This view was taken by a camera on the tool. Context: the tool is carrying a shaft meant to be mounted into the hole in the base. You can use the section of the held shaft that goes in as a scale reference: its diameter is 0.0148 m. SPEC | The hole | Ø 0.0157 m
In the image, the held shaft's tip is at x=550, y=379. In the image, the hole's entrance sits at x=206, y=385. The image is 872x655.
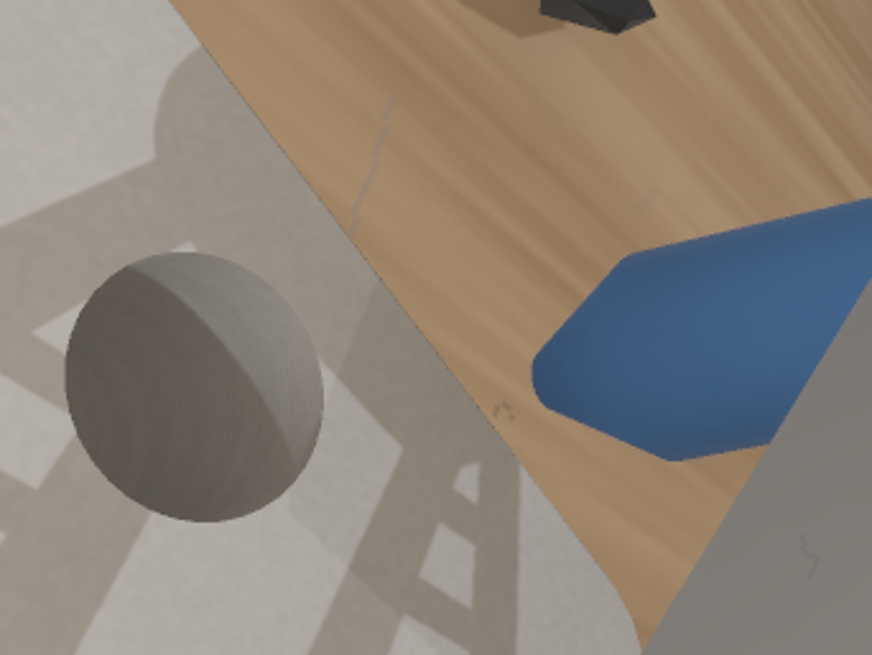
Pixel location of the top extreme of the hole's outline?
x=172, y=252
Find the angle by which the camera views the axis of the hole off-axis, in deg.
38°
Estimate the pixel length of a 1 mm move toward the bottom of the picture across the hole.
17.4
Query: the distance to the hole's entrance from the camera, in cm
8.8 cm
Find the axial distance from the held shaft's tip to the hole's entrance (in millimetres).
6.3 mm
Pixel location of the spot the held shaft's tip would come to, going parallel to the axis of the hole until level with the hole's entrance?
x=481, y=394
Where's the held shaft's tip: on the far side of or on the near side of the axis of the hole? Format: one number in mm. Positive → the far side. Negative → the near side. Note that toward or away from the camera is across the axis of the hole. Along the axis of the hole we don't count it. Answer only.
20.8
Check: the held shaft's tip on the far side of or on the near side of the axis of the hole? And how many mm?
far side, 20.8 mm
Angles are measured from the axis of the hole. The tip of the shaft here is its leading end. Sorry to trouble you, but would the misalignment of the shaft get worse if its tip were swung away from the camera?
No
